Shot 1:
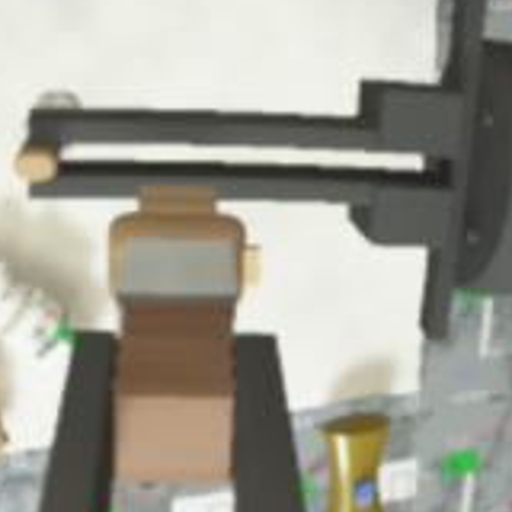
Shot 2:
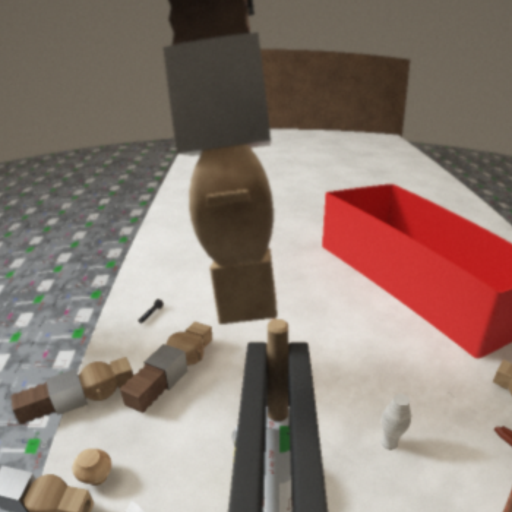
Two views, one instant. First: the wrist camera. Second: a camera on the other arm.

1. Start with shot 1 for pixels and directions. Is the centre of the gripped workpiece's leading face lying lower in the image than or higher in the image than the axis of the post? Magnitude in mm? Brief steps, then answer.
Leading end at (177, 214), post at (33, 166)
Gap along the axis ≈ 18.1 mm
Pushed straight on, it lands at (174, 196)
Its miss has a component of 32.5 px down in the image
Scale that way ≈ 3.79 px/mm
Offset = 32.5 / 3.79 = 8.6 mm
=> Lower, 8.6 mm

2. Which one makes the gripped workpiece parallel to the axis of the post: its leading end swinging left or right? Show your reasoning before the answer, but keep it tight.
Leading end at (177, 214)
50 mm back along its center line: (176, 304)
If it were straight, that would be at (189, 279)
The difference has a component of 13.5 px left
At about 5.13 px/mm, that's 13.5 / 5.13 = 2.6 mm
Its back end leans asin(2.6 / 50) = 3° that way, so its leading end points right
=> Left

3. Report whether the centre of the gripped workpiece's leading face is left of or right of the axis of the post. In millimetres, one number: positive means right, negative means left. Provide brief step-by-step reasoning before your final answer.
Leading end at (177, 214), post at (33, 166)
Gap along the axis ≈ 18.1 mm
Pushed straight on, it lands at (174, 196)
Its miss has a component of 140.1 px right
Scale that way ≈ 3.91 px/mm
Offset = 140.1 / 3.91 = 35.8 mm
=> 35.8

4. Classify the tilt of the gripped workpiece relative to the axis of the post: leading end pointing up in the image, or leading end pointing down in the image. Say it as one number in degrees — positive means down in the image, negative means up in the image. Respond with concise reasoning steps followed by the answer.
Leading end at (177, 214)
50 mm back along its center line: (176, 304)
If it were straight, that would be at (189, 279)
The difference has a component of 26.0 px down in the image
At about 4.85 px/mm, that's 26.0 / 4.85 = 5.4 mm
Its back end leans asin(5.4 / 50) = 6° that way, so its leading end points up in the image
=> -6

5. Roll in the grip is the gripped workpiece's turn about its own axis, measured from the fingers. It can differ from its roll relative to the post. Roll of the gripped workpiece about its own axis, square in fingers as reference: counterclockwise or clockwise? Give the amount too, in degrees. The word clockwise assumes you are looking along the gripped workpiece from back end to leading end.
0 degrees
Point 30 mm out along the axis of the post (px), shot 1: (22, 193)
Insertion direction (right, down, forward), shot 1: [-0.03, -0.44, 0.90]
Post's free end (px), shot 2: (277, 323)
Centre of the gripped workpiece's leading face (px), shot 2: (249, 310)
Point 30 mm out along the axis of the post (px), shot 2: (277, 238)
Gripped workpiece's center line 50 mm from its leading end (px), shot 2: (223, 115)
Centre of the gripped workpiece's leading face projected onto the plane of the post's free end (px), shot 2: (250, 372)
